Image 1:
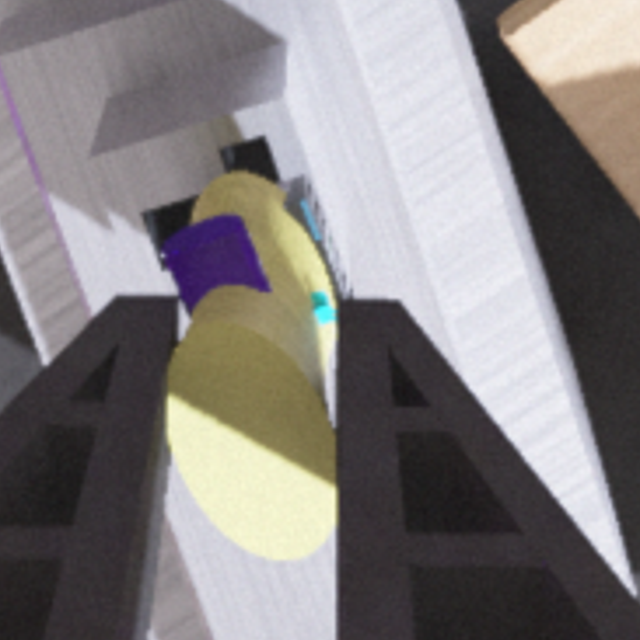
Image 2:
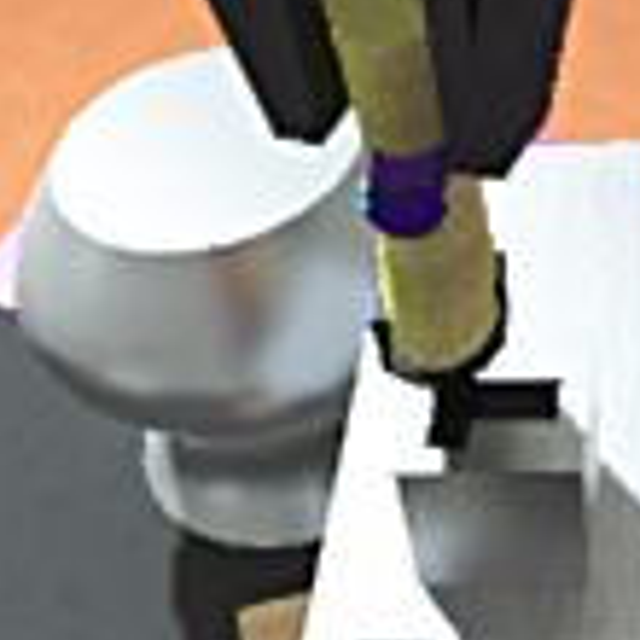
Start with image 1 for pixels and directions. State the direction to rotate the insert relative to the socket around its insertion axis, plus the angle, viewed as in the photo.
clockwise, 2.8°
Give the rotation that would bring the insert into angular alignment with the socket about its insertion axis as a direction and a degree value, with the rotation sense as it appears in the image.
clockwise 2.8 deg
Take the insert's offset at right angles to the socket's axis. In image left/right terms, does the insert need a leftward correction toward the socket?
Yes
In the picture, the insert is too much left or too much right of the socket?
Too much right
